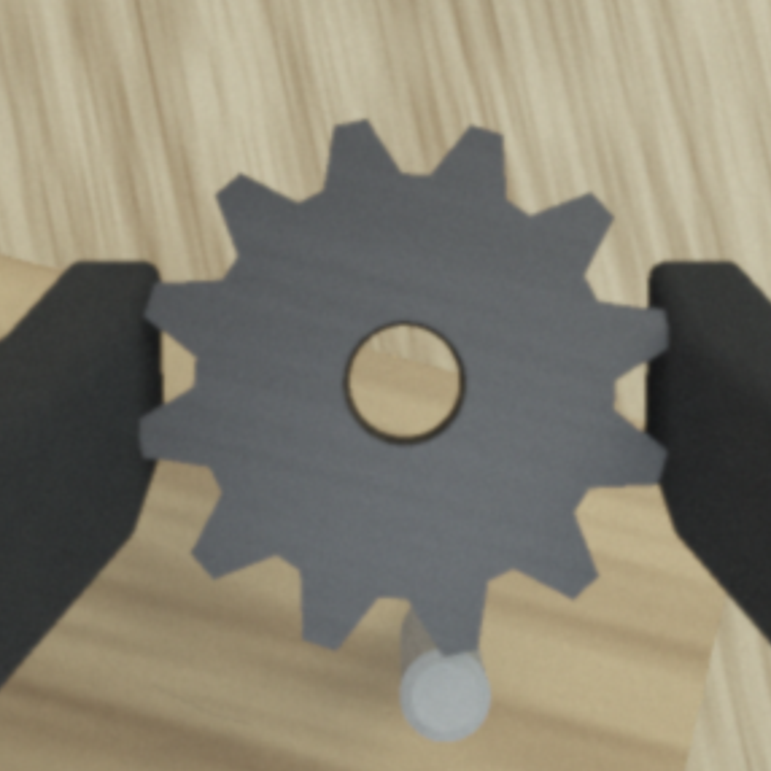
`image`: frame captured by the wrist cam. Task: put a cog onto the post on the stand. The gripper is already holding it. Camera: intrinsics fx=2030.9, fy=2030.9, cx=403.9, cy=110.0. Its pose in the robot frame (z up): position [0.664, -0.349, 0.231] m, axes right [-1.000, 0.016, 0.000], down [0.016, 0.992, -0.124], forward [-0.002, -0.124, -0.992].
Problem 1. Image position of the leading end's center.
[404, 380]
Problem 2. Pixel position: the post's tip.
[445, 697]
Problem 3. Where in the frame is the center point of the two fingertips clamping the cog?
[404, 358]
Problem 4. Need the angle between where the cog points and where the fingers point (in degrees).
19
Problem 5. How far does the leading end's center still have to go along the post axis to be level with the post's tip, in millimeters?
Can't tell exactly from nearly end-on: about 2 to 23 mm. A side view would settle it.
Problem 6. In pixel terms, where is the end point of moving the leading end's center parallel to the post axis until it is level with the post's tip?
[404, 379]
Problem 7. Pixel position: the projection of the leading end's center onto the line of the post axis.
[448, 724]
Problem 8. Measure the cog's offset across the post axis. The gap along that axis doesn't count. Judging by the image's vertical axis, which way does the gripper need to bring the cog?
Down
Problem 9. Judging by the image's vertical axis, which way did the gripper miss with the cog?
Up
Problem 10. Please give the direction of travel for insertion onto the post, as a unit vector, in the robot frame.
[0.00, 0.00, -1.00]
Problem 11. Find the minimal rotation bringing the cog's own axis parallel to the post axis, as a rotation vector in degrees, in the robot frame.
[0, 0, 0]
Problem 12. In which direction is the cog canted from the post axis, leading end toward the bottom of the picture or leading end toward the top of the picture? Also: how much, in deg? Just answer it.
0 degrees
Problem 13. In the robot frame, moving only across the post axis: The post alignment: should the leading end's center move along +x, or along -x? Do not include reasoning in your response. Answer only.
-x
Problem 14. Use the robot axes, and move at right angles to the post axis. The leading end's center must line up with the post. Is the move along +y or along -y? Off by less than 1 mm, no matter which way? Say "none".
+y
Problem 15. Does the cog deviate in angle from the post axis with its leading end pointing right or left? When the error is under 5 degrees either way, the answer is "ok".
ok
